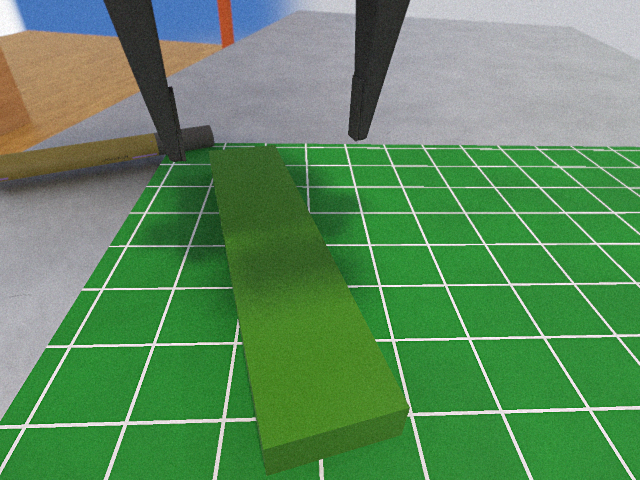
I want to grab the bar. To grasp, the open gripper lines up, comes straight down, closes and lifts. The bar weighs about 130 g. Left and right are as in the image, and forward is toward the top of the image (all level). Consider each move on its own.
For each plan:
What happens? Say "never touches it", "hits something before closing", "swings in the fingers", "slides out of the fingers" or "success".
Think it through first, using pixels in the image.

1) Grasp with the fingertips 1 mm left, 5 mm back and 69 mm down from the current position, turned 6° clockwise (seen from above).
Open fingertips: [207, 299] and [341, 279]
Their height above the table: -4 mm
Way in: a finger hits the table at [346, 277].
Answer: hits something before closing

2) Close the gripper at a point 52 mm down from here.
Open fingertips: [206, 268] and [342, 241]
Their height above the table: 13 mm
Way in: clear.
The fingers overlap it by 4 mm from their tips.
Width at the pads: 44 mm
Once gripped, the pads press on it head-on.
Weight: about 130 g
Center of mass: [272, 244], 14 mm horizontally from the middle of where it's gripped
The pads can hold that.
Answer: success

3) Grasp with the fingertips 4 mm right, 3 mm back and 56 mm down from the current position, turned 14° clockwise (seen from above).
Open fingertips: [214, 269] and [354, 262]
Their height above the table: 9 mm
Way in: clear.
The fingers overlap it by 7 mm from their tips.
Width at the pads: 46 mm
Once gripped, the pads press on it about 10° from head-on.
Weight: about 130 g
Center of mass: [272, 244], 17 mm horizontally from the middle of where it's gripped
The pads can hold that.
Answer: success

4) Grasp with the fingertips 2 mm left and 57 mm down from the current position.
Open fingertips: [203, 276] and [337, 249]
Their height above the table: 8 mm
Way in: clear.
The fingers overlap it by 9 mm from their tips.
Width at the pads: 44 mm
Once gripped, the pads press on it head-on.
Weight: about 130 g
Center of mass: [272, 244], 13 mm horizontally from the middle of where it's gripped
The pads can hold that.
Answer: success

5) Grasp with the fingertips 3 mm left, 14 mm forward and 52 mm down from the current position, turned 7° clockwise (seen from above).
Open fingertips: [207, 243] and [338, 229]
Their height above the table: 12 mm
Way in: clear.
The fingers overlap it by 4 mm from their tips.
Width at the pads: 44 mm
Once gripped, the pads press on it head-on.
Weight: about 130 g
Center of mass: [272, 244], 1 mm horizontally from the middle of where it's gripped
The pads can hold that.
Answer: success
